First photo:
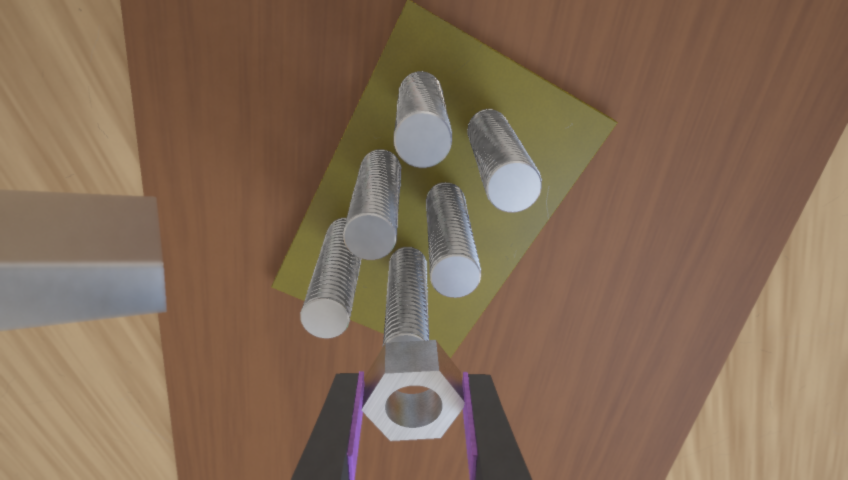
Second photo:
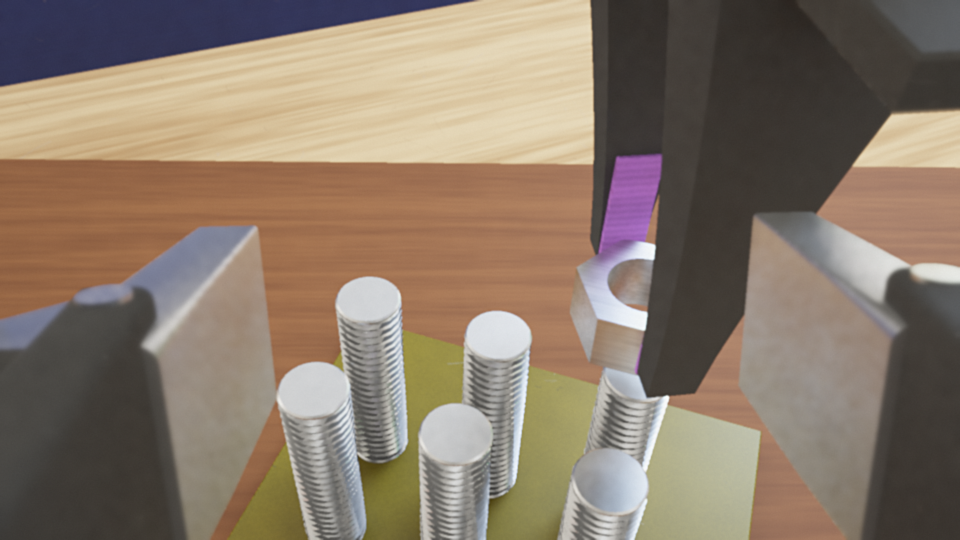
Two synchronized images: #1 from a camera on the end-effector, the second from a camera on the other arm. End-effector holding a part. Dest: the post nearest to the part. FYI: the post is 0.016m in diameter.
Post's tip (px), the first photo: (405, 352)
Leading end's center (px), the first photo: (412, 373)
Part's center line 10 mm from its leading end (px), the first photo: (413, 397)
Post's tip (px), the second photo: (638, 373)
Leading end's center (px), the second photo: (636, 330)
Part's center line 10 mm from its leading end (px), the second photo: (644, 297)
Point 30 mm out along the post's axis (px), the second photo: (663, 277)
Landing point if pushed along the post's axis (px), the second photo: (627, 366)
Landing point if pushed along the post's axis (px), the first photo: (412, 348)
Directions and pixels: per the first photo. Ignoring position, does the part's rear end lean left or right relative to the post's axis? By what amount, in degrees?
Right, 2°
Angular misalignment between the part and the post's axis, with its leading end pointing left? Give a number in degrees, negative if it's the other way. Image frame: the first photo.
2
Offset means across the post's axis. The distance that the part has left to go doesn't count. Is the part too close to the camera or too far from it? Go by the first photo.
Too close
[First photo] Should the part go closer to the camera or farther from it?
Farther
